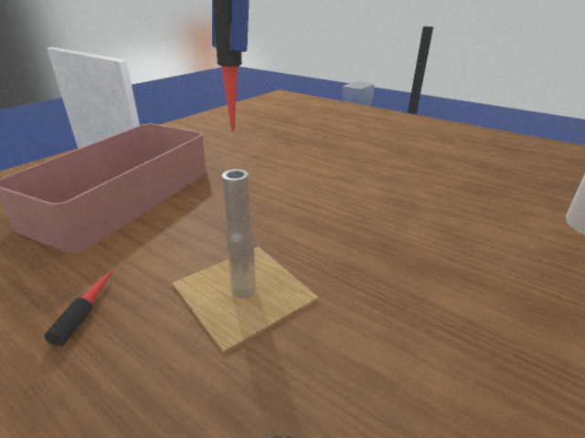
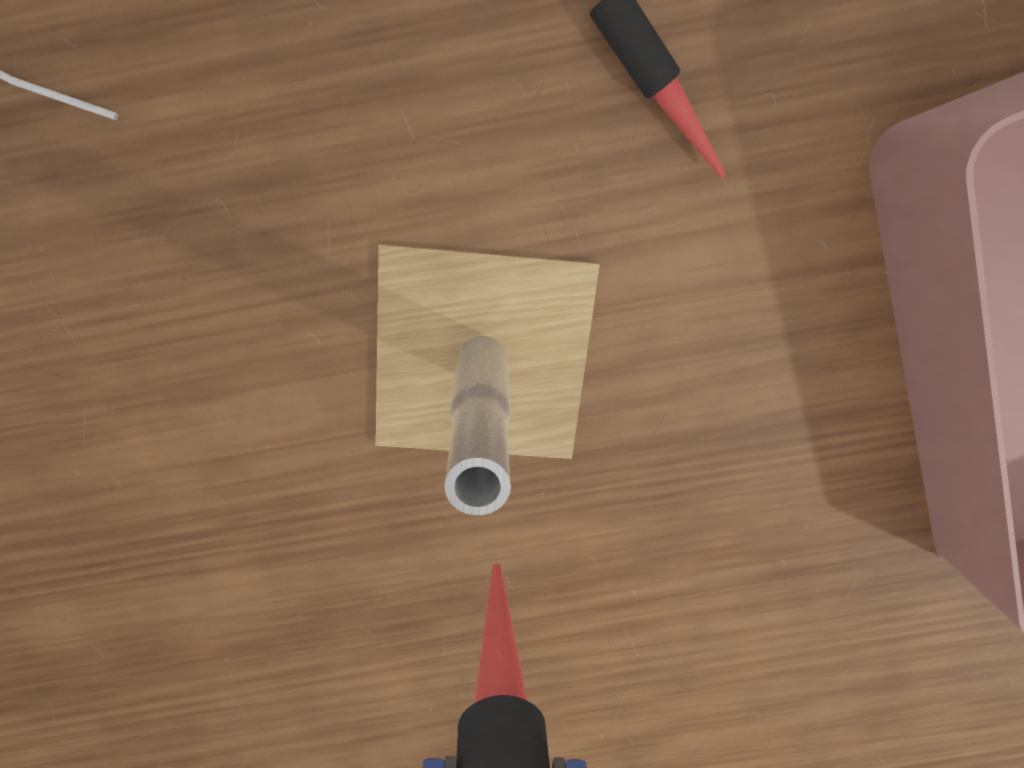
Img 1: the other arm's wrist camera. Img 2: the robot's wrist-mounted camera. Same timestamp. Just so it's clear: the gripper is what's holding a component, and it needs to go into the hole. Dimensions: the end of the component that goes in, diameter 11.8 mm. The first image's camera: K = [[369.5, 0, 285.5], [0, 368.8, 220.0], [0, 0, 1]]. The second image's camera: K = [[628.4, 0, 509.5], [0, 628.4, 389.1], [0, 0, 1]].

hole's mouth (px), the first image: [235, 174]
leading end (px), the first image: [232, 130]
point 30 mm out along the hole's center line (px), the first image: [232, 138]
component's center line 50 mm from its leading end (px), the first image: [229, 59]
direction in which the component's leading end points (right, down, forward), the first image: [-0.02, 0.86, 0.51]
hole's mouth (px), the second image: [477, 487]
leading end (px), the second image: [496, 567]
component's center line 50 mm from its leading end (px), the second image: [502, 738]
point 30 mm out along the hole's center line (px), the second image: [475, 544]
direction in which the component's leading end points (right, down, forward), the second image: [-0.04, -0.40, 0.92]
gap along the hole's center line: 33 mm
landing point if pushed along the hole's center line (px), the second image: [495, 499]
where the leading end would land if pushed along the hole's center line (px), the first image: [235, 170]
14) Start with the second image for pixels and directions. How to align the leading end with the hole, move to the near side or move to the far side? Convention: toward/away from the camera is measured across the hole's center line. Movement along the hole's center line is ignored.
near side
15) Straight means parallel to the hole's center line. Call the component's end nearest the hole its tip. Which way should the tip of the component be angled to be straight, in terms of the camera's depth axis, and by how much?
Away from the camera, 2.0°
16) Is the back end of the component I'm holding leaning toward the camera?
No.
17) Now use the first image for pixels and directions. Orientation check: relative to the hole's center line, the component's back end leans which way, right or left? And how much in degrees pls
right, 1.3 degrees
